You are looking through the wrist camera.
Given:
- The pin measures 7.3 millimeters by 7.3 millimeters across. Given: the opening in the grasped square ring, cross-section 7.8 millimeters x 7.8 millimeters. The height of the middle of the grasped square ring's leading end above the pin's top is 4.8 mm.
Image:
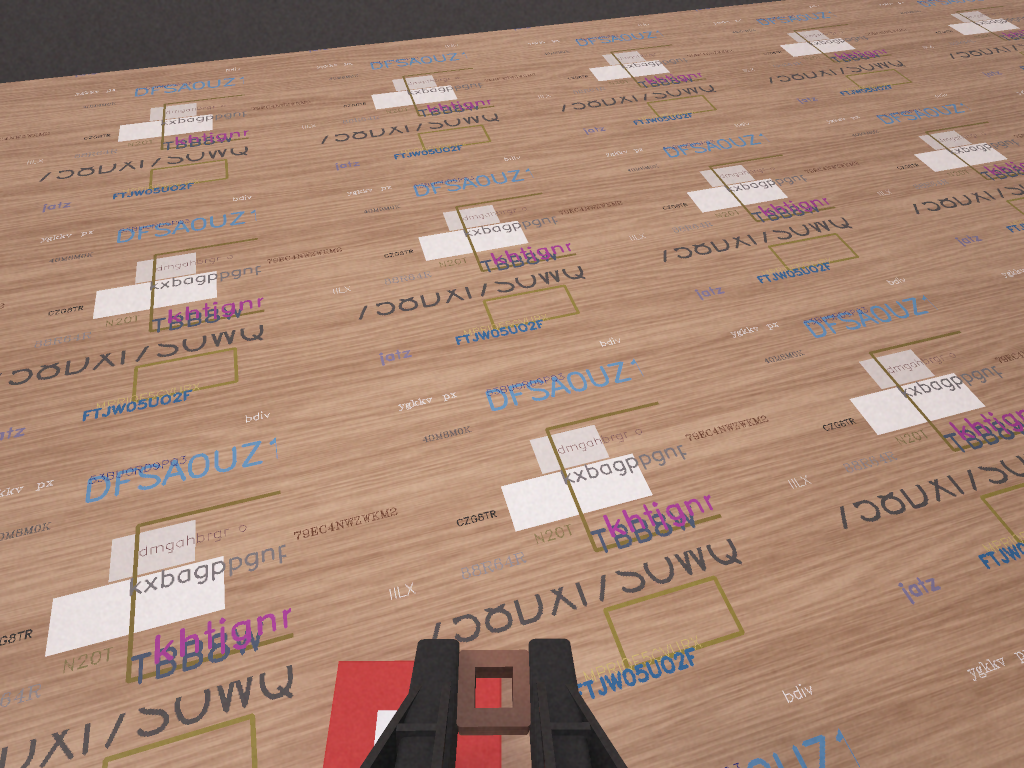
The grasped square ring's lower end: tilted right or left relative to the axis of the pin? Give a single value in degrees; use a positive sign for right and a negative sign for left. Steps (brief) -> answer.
Lower end at (493, 697)
10 mm back along its center line: (493, 684)
If it were straight, that would be at (493, 684)
The difference has a component of 0.0 px left
At about 4.95 px/mm, that's 0.0 / 4.95 = 0.0 mm
Its back end leans asin(0.0 / 10) = 0° that way
So: 0

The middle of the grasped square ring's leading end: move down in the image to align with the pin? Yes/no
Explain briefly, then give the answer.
Lower end at (493, 697), pin at (393, 729)
Gap along the axis ≈ 4.8 mm
Pushed straight on, it lands at (493, 703)
Its miss has a component of 26.6 px up in the image
Scale that way ≈ 5.06 px/mm
Offset = 26.6 / 5.06 = 5.3 mm
So: yes
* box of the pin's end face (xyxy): [373, 710, 411, 748]
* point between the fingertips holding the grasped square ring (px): (494, 671)
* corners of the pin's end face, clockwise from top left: (377, 710), (411, 710), (408, 748), (373, 748)
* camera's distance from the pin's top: 16.0 cm
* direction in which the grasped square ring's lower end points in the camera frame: [-0.02, 0.63, 0.77]
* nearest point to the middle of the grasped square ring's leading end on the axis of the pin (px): (390, 723)
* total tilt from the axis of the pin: 0°
